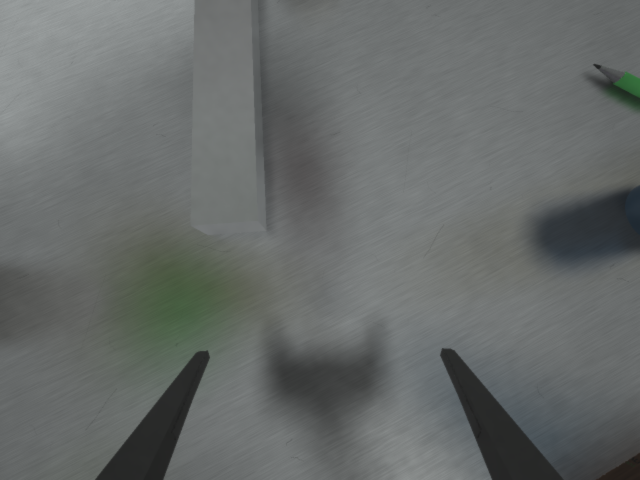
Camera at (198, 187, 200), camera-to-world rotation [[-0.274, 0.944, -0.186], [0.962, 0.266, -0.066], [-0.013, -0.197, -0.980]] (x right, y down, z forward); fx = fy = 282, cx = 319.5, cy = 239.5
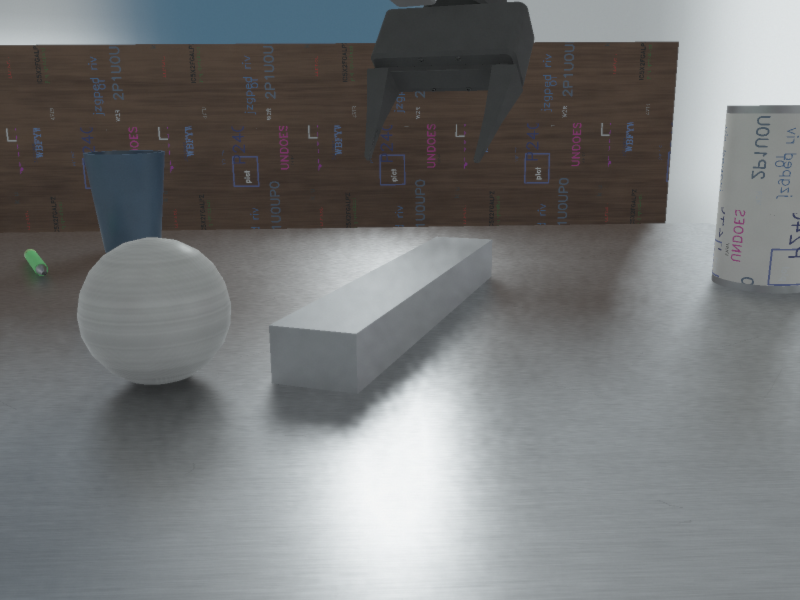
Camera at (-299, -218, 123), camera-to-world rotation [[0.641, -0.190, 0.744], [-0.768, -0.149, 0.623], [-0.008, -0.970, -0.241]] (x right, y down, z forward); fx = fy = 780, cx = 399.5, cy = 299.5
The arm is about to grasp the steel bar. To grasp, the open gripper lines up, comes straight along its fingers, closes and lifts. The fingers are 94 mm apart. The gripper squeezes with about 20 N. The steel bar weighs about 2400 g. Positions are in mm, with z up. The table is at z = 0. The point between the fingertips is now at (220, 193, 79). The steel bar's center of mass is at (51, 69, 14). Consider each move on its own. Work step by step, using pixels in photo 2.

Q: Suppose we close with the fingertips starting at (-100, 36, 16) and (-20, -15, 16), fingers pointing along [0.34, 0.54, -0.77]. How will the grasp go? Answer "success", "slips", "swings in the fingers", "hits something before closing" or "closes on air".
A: Open fingertips: (244, 367) and (450, 345)
Their height above the table: 16 mm
Way in: clear.
The fingers overlap it by 11 mm from their tips.
They meet a corner or a slope.
That's too steep for friction to hold.
Answer: slips

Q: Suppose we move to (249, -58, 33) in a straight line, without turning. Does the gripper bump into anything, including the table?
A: Path of the gripper's tip: (420, 160) to (737, 241)
Height above the table: 79 mm to 33 mm
After 183 mm, a finger hits the can at (724, 163).
Answer: Yes.
